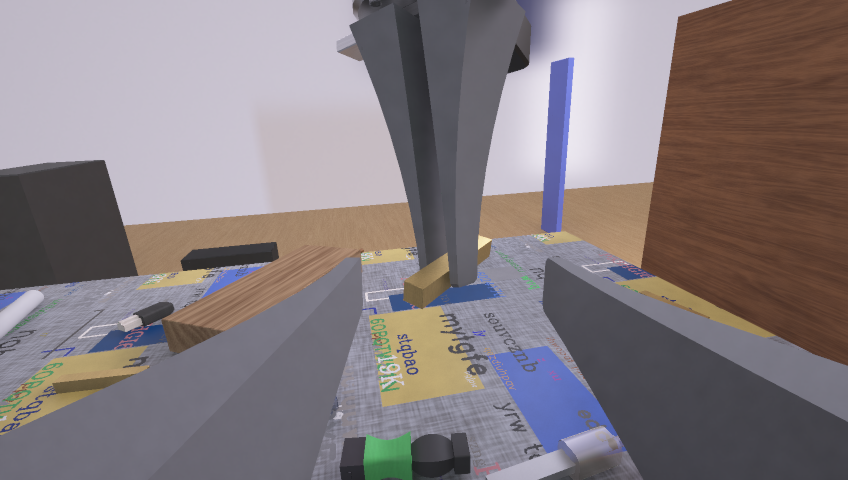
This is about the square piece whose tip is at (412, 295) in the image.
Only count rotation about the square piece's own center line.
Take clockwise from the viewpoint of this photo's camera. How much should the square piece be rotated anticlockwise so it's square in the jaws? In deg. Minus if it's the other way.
19
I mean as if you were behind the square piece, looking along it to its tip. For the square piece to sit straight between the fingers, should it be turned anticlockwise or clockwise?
Clockwise
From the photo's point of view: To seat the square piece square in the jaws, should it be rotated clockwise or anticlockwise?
Anticlockwise
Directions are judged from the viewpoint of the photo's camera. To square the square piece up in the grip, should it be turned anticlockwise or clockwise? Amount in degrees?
Anticlockwise, 19°
